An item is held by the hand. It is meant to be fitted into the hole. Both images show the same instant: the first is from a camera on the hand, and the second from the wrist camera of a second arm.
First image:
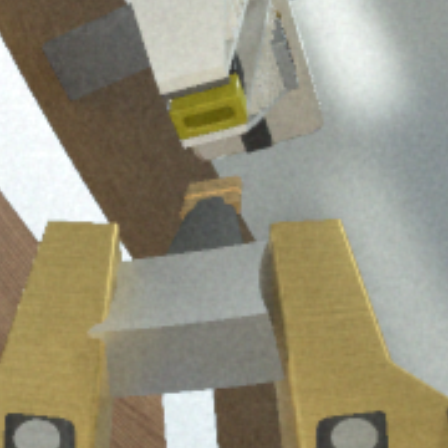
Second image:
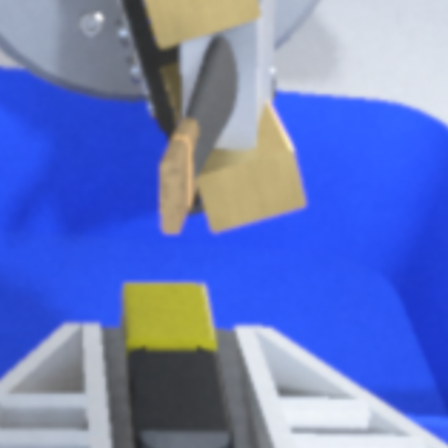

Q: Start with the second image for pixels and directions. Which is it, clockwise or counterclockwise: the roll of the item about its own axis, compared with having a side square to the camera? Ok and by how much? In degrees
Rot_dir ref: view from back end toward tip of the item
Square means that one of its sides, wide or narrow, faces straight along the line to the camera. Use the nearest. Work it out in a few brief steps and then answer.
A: Across its tip, its midline runs from (160, 198) to (179, 199)
Square to the camera, that would run from (160, 195) to (178, 202)
So it's rolled about 21° clockwise
=> clockwise, 21°

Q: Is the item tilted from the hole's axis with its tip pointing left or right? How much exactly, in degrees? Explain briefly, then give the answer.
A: Tip at (169, 198)
50 mm back along its center line: (237, 38)
If it were straight, that would be at (143, 35)
The difference has a component of 92.8 px right
At about 6.73 px/mm, that's 92.8 / 6.73 = 13.8 mm
Its back end leans asin(13.8 / 50) = 16° that way, so its tip points left
=> left, 16°

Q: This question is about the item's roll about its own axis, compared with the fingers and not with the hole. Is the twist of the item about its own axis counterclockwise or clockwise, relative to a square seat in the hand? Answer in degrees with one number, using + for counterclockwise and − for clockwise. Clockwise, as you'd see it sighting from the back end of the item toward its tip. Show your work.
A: Across its tip, its midline runs from (160, 198) to (179, 199)
Square in the fingers, that would run from (160, 199) to (179, 197)
So it's rolled about 13° counterclockwise
=> 13

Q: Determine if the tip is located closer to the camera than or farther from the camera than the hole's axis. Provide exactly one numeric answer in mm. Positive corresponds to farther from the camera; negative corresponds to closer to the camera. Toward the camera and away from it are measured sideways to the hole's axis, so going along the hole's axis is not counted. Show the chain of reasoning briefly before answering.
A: The second image: tip at (169, 198), hole at (159, 347)
The first image: tip at (214, 184), hole at (208, 119)
Let g be the gap along the axis, d the offset away from the second image's camera, and s the offset to the right in the second image
s ≈ 3.3 mm
In the second image it looks 16.8 mm out along the axis: 0.59 g - 0.8 d + 0.02 s = 16.8
In the first image it looks 1.0 mm across the axis (right is positive): -0.99 d - 0.12 s = 1.0
Solving: g = 26.5 mm, d = -1.4 mm
=> -1.4
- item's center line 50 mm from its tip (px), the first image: (187, 354)
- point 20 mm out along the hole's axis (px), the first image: (209, 177)
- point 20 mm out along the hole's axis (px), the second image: (146, 241)
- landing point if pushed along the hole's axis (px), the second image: (191, 331)
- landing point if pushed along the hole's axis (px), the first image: (213, 106)
